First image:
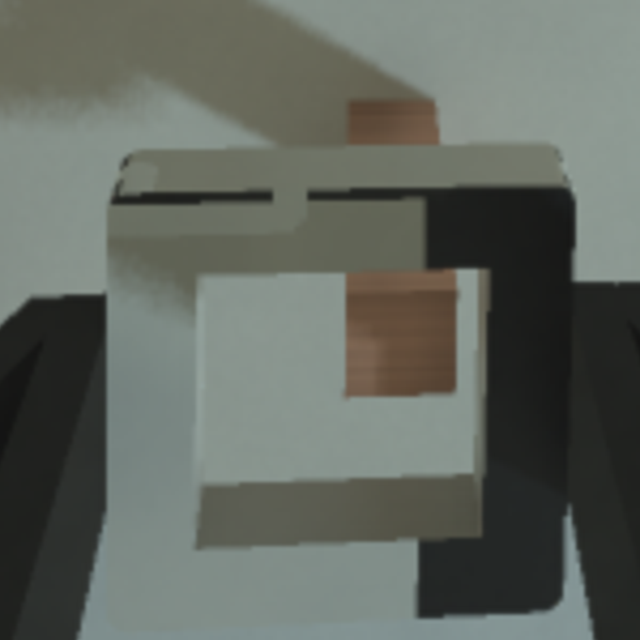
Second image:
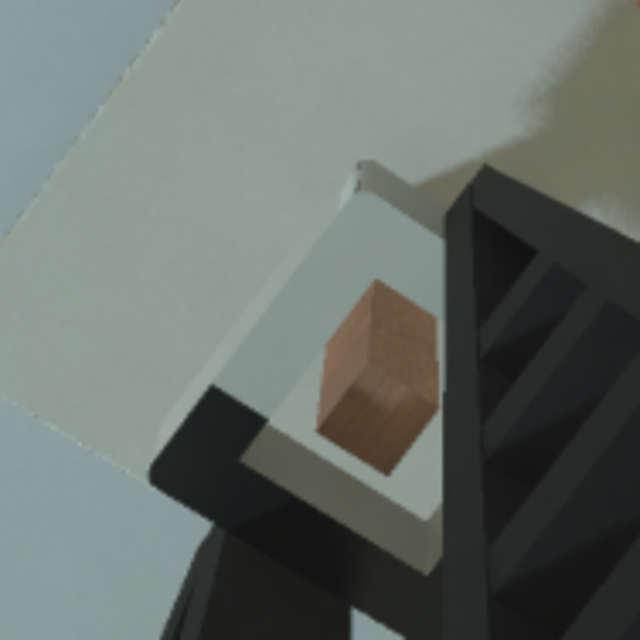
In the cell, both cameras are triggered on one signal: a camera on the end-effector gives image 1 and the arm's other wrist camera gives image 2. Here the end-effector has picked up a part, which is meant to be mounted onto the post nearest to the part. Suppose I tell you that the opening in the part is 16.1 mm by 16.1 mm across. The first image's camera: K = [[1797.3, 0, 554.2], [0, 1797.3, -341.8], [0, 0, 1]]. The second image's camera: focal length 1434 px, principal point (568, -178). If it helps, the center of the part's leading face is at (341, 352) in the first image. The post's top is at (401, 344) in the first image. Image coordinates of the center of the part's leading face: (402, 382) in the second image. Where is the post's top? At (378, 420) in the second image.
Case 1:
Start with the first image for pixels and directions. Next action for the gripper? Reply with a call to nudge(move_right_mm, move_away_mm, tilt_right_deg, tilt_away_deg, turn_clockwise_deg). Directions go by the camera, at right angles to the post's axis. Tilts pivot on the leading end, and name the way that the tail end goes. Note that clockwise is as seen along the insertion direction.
nudge(3.5, -0.2, 0, 0, 0)
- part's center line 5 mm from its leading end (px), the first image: (341, 396)
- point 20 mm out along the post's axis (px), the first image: (411, 549)
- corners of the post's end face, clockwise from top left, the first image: (346, 292), (457, 290), (455, 394), (344, 397)
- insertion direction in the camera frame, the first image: [-0.11, -0.12, 0.99]
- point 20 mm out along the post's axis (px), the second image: (370, 595)
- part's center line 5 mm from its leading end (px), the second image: (402, 419)
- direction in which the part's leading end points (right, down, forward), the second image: [-0.10, -0.13, 0.99]
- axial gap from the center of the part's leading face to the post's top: 0.03 cm
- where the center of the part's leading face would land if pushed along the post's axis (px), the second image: (402, 381)
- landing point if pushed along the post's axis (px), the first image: (341, 350)
